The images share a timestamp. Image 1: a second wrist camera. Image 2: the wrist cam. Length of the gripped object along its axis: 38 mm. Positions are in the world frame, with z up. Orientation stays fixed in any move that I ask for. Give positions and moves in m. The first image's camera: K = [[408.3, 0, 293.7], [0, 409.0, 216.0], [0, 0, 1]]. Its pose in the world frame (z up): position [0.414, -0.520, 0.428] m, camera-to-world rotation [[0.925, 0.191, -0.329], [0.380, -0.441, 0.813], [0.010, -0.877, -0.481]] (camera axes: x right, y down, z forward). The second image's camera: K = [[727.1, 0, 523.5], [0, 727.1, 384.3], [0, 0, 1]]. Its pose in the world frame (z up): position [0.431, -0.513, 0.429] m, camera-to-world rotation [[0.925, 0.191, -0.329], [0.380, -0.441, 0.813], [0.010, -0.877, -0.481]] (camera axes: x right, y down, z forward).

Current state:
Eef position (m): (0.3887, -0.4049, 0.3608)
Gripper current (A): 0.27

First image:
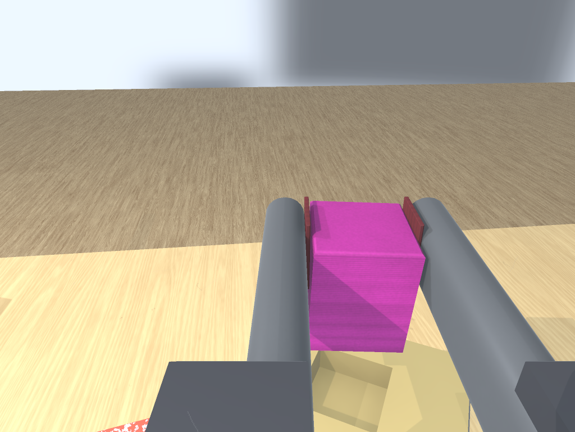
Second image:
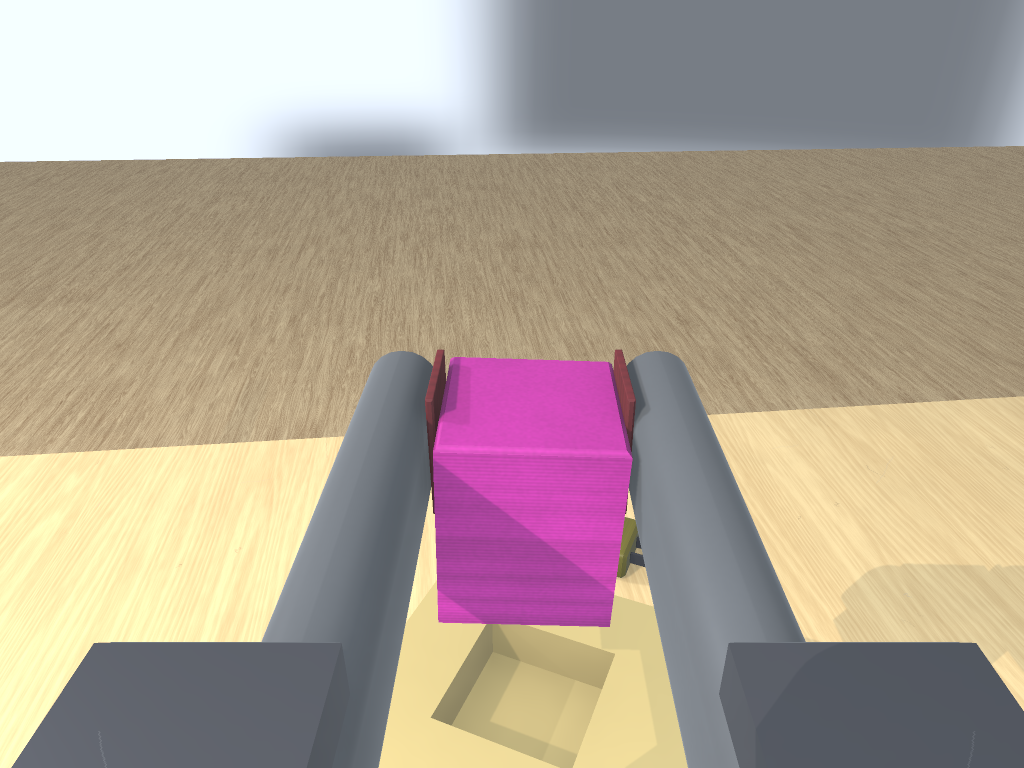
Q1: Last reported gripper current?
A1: 0.27 A

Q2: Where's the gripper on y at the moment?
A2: -0.4049 m

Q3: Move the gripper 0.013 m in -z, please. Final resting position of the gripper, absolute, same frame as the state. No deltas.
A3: (0.3887, -0.4049, 0.3478)
